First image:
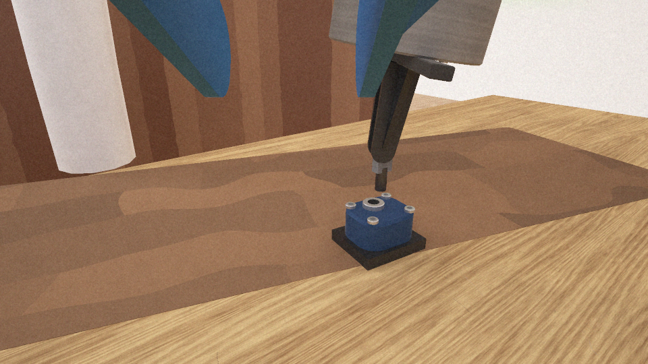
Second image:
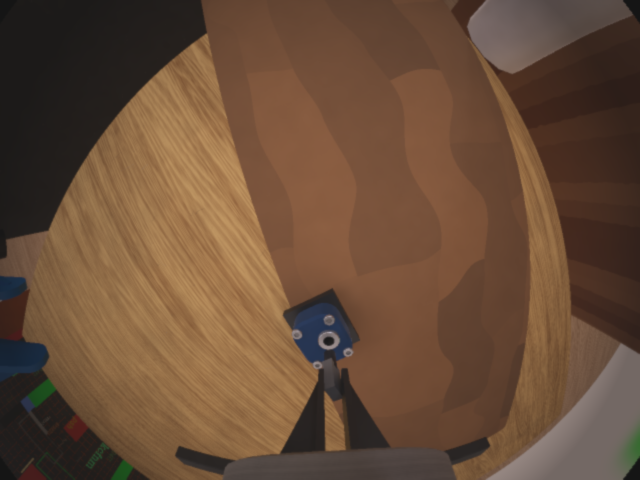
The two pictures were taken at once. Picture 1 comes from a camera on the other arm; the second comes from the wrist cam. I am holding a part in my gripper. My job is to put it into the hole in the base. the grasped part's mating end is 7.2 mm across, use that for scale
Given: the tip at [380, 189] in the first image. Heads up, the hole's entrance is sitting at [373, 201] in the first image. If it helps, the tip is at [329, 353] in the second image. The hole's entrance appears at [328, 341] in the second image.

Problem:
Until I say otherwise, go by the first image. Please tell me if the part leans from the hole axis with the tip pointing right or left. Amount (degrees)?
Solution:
0 degrees
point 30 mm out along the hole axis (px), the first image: [376, 157]
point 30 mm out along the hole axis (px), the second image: [331, 370]
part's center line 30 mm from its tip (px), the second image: [333, 386]
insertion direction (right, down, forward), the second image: [-0.01, -0.16, 0.99]
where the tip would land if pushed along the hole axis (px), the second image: [328, 346]
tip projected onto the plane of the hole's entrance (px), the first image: [379, 201]
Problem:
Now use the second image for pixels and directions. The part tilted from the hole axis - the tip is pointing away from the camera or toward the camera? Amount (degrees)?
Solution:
toward, 1 degree
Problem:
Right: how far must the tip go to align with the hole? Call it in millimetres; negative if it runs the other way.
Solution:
0.3
